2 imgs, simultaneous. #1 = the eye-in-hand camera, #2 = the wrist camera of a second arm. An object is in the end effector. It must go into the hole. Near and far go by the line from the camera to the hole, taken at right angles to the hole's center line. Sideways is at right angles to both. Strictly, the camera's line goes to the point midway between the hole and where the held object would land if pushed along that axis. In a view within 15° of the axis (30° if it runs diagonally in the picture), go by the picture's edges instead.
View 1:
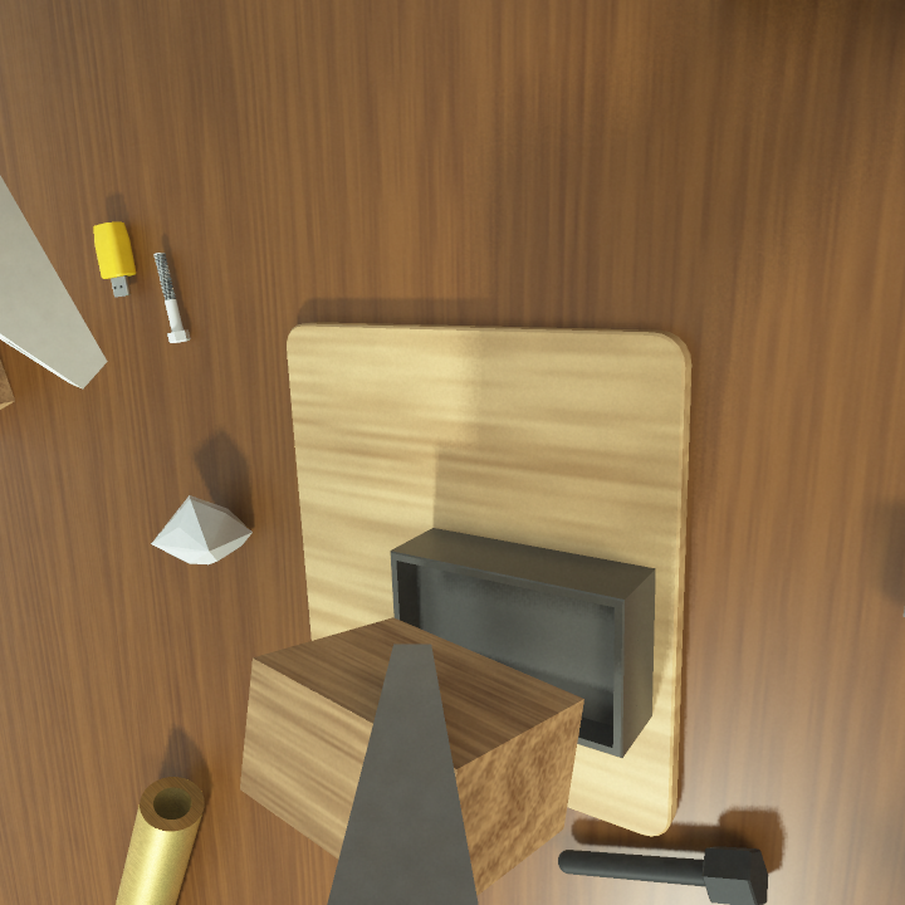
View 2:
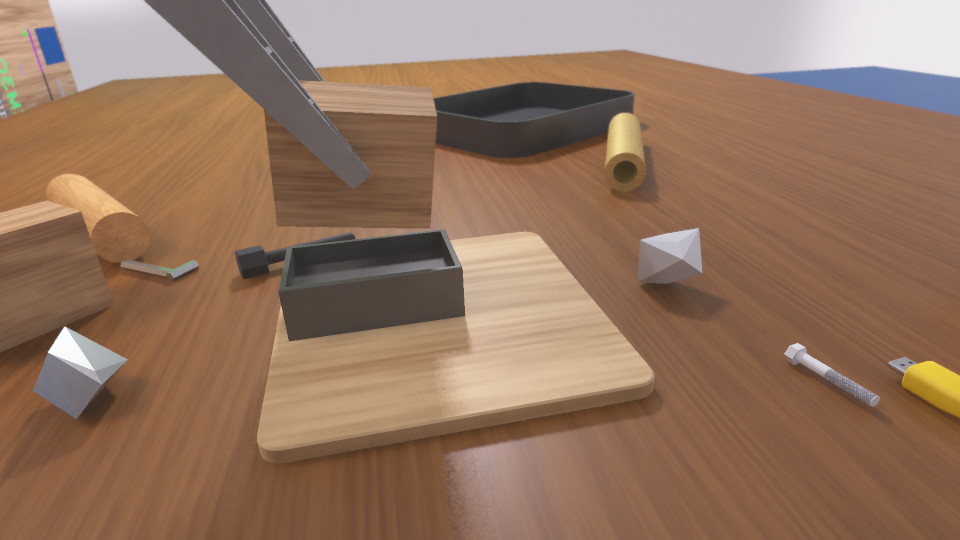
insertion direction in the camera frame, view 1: [0.54, -0.22, 0.81]
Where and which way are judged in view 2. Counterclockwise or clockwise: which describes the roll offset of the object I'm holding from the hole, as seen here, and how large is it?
Clockwise, 4°.
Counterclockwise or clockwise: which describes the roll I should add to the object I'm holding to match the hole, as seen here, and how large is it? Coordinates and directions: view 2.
Counterclockwise, 4°.
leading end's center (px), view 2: (356, 207)
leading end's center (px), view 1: (472, 715)
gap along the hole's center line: 17.8 mm
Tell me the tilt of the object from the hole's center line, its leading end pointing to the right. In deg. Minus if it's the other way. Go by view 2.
-6
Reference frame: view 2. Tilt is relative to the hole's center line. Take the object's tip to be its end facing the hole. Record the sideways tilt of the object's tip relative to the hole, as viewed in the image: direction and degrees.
Left, 6°
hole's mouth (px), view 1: (498, 648)
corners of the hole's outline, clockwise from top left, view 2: (292, 248), (440, 231), (455, 265), (285, 287)
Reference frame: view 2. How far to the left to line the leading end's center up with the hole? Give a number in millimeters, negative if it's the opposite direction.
-2.7
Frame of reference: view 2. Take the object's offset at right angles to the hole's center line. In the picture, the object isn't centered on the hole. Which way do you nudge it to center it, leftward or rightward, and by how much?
Rightward, 2.7 mm
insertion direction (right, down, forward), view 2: [0.04, 0.90, 0.43]
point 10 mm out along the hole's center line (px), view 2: (367, 233)
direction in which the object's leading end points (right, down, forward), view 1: [0.62, -0.03, 0.78]
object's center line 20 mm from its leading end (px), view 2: (355, 161)
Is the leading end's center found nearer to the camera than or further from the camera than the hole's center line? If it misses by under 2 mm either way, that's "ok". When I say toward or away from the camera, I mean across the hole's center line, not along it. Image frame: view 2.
further
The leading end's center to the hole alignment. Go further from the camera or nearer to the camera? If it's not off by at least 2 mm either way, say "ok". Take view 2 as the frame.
nearer
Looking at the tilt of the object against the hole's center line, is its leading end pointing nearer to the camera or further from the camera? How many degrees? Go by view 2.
10 degrees further
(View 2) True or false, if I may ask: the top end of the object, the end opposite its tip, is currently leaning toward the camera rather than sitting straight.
True
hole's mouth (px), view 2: (370, 256)
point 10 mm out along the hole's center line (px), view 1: (478, 666)
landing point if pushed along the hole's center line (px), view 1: (508, 681)
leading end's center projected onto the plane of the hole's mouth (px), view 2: (362, 249)
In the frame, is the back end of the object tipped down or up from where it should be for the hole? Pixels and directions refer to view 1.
up
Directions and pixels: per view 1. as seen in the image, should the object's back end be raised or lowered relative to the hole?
it should be lowered.
